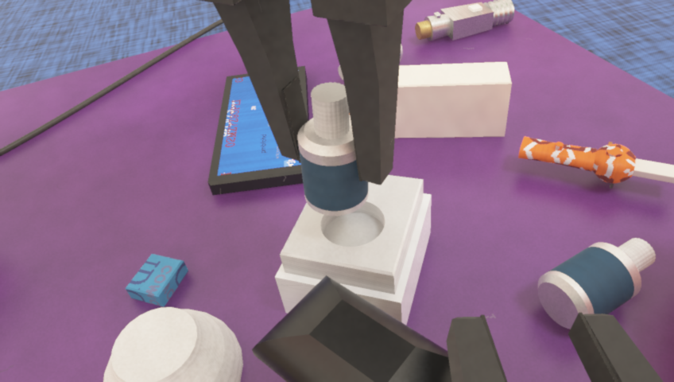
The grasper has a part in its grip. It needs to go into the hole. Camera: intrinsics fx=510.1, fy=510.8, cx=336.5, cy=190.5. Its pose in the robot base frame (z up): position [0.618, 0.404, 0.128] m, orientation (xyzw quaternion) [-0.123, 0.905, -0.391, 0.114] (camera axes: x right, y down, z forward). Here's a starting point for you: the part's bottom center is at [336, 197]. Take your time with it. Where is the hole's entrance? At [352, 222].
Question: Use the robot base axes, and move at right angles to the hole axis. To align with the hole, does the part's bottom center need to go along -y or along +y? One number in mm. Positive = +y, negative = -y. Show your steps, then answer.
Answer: Move right ≈ 3.9 mm, along [-0.92, -0.39, 0.00]
Move farther from the camera ≈ -0.4 mm, along [0.39, -0.92, 0.00]
y: 3.9 × -0.39 + -0.4 × -0.92 = -1.2 mm
So: -1.2
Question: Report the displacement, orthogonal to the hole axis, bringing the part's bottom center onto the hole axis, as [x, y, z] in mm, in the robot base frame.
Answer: [-3.8, -1.2, 0.0]
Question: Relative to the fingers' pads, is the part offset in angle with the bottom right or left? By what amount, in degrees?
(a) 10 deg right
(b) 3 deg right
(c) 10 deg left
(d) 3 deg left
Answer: d
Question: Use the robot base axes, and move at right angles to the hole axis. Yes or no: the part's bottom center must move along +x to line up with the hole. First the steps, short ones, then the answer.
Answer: Move right ≈ 3.9 mm, along [-0.92, -0.39, 0.00]
Move farther from the camera ≈ -0.4 mm, along [0.39, -0.92, 0.00]
x: 3.9 × -0.92 + -0.4 × 0.39 = -3.7 mm
So: no
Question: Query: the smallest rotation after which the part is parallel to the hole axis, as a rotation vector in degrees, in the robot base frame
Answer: [-1, 3, 0]
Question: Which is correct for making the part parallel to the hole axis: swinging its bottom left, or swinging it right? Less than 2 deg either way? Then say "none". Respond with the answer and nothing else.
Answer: right
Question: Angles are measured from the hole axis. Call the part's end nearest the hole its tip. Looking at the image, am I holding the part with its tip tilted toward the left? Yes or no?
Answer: Yes
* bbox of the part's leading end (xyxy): [311, 181, 362, 215]
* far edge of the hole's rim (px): [349, 200]
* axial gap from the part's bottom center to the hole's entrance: 11.7 mm
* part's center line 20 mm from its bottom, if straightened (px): [329, 148]
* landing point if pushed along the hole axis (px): [340, 223]
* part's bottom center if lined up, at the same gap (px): [349, 196]
